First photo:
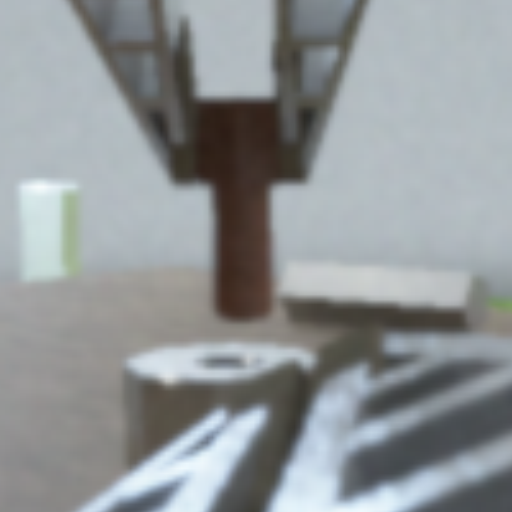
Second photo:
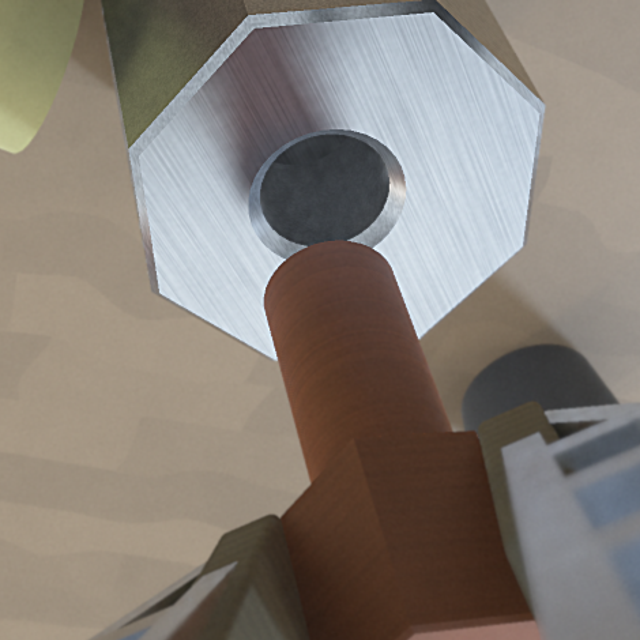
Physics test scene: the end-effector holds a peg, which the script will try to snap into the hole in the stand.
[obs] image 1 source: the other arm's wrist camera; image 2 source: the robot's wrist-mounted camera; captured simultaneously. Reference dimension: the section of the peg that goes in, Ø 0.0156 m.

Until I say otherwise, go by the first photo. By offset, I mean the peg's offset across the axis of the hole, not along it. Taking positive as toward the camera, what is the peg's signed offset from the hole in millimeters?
-2.4 mm
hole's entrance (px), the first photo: (228, 361)
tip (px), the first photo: (243, 318)
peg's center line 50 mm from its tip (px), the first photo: (240, 123)
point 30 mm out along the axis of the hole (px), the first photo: (226, 244)
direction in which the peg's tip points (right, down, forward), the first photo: [0.00, 0.98, 0.21]
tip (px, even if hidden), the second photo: (327, 286)
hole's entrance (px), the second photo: (328, 200)
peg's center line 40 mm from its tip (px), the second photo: (411, 548)
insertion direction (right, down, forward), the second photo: [-0.25, -0.75, 0.61]
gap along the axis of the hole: 10.7 mm
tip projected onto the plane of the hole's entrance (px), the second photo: (309, 230)
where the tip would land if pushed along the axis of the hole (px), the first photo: (244, 359)
